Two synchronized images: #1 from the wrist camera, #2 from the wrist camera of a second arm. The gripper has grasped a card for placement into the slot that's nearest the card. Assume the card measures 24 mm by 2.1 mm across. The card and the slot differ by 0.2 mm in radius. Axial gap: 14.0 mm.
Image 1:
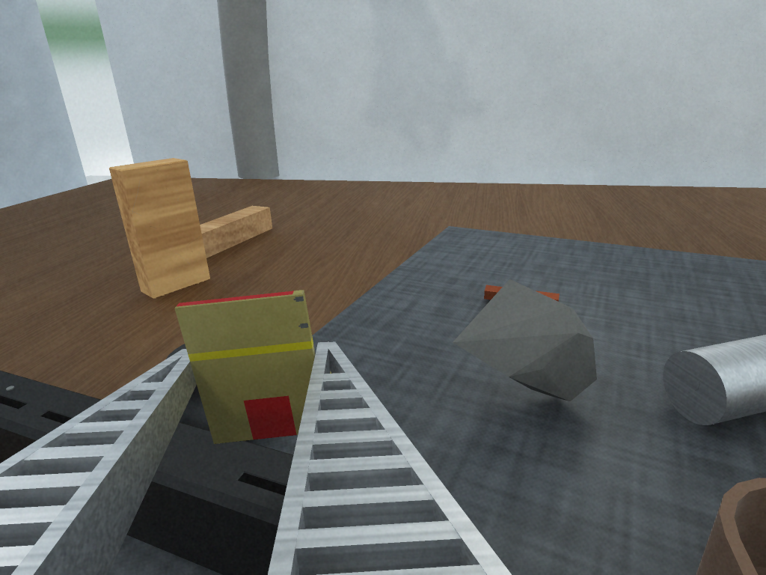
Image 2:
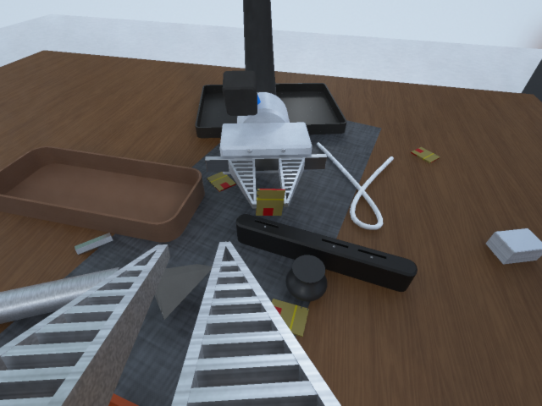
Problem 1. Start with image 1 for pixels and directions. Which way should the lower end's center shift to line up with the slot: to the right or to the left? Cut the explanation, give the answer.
Right

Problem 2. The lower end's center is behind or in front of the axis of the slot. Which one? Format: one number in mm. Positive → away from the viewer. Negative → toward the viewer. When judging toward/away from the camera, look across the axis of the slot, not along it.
2.2

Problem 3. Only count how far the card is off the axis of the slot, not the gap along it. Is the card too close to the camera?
No.

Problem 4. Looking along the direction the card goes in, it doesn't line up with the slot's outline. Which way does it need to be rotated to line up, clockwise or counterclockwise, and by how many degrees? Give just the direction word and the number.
clockwise 24

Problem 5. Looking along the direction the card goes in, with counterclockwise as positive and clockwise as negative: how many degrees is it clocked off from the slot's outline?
24°

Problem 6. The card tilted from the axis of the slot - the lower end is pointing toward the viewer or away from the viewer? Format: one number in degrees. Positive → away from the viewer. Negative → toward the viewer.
-3

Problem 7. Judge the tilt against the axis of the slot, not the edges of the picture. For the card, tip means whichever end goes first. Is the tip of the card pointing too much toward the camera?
Yes

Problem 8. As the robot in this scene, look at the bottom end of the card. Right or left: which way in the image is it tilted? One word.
right

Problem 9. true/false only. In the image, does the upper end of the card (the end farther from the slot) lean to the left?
true
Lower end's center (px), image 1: [271, 435]
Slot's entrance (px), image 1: [285, 490]
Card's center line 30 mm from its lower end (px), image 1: [242, 307]
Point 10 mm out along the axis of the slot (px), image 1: [280, 455]
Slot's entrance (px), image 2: [266, 223]
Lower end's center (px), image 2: [268, 214]
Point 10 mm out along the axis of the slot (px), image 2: [266, 216]
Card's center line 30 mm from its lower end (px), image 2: [271, 191]
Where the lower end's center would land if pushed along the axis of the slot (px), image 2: [268, 225]
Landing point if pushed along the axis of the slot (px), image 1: [279, 484]

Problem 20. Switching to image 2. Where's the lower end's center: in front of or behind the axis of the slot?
In front
